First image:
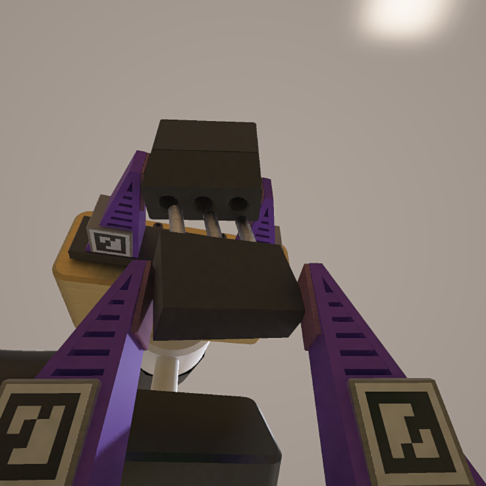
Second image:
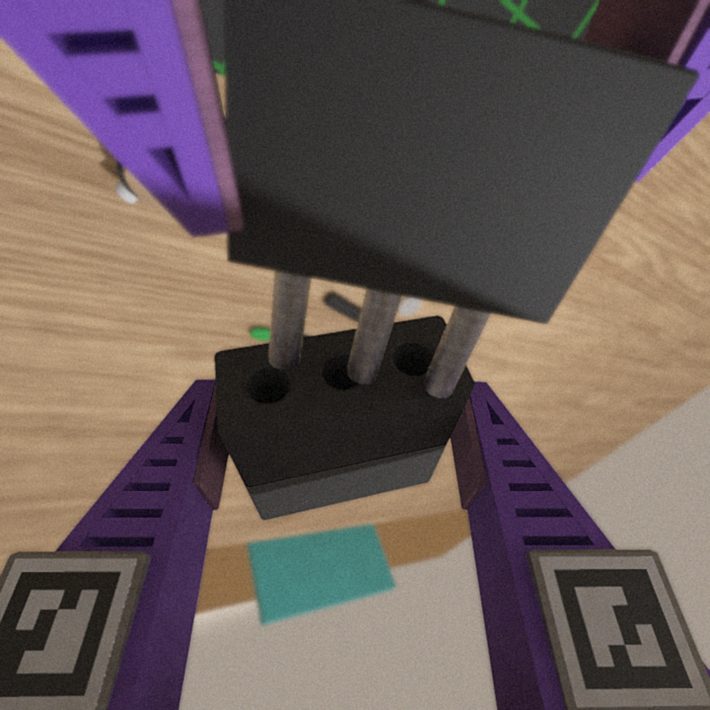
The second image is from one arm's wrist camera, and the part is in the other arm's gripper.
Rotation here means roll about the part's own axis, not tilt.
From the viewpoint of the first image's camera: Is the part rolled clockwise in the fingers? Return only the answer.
Yes

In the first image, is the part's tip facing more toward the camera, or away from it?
Away

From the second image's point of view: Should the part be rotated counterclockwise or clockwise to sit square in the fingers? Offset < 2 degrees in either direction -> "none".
Counterclockwise

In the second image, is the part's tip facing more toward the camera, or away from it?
Away

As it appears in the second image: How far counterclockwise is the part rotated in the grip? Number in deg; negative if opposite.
-17.6
